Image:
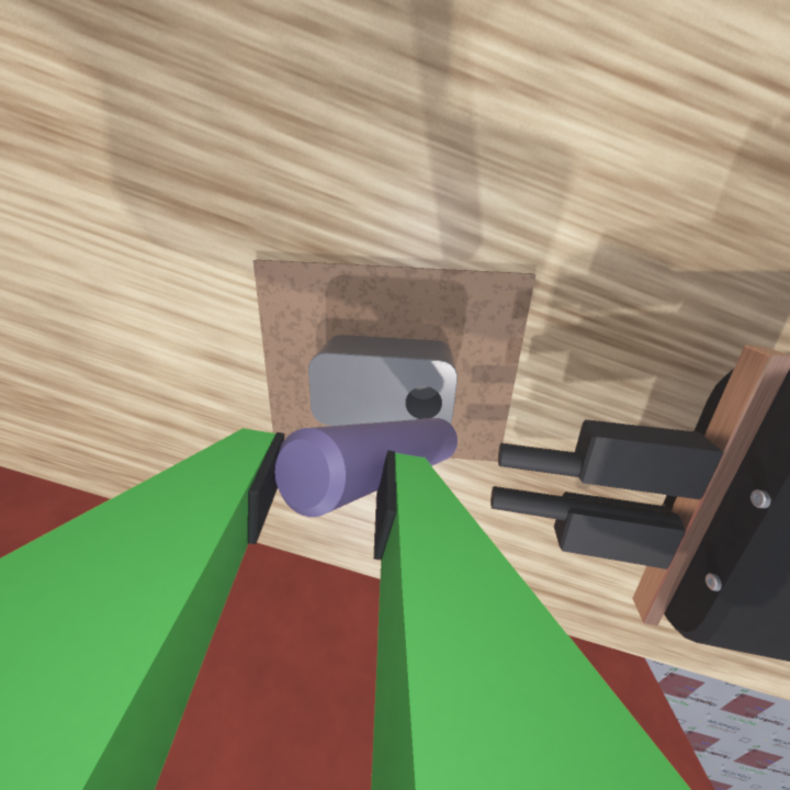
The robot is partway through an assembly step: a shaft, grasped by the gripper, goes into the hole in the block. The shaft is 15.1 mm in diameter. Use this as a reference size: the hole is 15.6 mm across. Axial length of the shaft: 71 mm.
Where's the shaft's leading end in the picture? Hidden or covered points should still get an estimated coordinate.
(438, 439)
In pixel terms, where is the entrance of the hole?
(423, 403)
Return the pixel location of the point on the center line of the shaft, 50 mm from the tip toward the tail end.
(366, 457)
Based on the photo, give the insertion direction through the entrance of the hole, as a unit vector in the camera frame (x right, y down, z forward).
[0.07, -0.41, 0.91]
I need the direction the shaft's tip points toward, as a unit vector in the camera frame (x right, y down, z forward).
[0.43, 0.03, 0.90]
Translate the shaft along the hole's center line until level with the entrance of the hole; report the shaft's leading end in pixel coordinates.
(435, 405)
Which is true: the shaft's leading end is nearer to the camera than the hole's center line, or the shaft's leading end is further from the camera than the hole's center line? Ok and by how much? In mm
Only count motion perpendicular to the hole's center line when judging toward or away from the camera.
further, 1 mm
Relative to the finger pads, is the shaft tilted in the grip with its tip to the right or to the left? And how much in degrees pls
right, 32°
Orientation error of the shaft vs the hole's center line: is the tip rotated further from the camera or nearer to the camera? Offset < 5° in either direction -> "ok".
further
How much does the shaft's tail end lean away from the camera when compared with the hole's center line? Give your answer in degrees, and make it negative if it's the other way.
-27
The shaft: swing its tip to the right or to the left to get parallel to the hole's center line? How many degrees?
left, 20°
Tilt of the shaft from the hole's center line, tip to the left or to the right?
right
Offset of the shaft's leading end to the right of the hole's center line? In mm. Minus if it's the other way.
5
